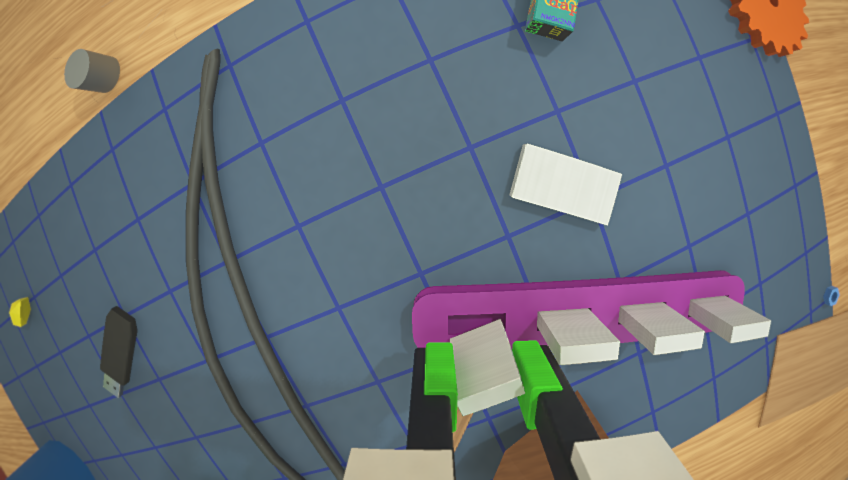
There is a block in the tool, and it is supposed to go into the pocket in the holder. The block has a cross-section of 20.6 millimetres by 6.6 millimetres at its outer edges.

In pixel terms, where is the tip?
[477, 335]
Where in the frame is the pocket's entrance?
[477, 324]
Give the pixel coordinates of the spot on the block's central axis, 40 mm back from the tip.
[490, 398]
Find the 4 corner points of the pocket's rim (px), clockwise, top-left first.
[447, 315], [506, 313], [505, 332], [448, 335]
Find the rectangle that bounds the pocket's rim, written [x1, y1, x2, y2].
[447, 313, 506, 335]
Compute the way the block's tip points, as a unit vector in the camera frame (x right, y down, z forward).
[0.02, -0.27, 0.96]
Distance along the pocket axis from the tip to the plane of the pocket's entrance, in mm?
1.0 mm
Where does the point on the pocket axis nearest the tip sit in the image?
[477, 325]
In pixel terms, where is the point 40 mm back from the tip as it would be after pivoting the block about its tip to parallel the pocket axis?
[489, 388]
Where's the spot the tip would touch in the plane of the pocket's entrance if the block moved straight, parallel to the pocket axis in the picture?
[477, 334]
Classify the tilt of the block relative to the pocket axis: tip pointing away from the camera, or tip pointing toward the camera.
toward
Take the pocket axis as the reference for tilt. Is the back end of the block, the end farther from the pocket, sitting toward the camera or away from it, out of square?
Away from it
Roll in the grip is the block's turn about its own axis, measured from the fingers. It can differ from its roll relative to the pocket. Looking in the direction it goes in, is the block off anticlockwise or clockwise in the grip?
anticlockwise
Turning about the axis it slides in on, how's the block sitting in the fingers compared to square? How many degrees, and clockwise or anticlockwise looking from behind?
23 degrees anticlockwise
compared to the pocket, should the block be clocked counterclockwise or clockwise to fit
clockwise
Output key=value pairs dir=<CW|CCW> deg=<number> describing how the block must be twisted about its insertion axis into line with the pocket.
dir=CW deg=21
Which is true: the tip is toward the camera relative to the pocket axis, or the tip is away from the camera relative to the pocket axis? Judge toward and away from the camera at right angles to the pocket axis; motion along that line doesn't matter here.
away
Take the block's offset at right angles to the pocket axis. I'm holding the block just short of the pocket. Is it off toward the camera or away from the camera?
It's off away from the camera.
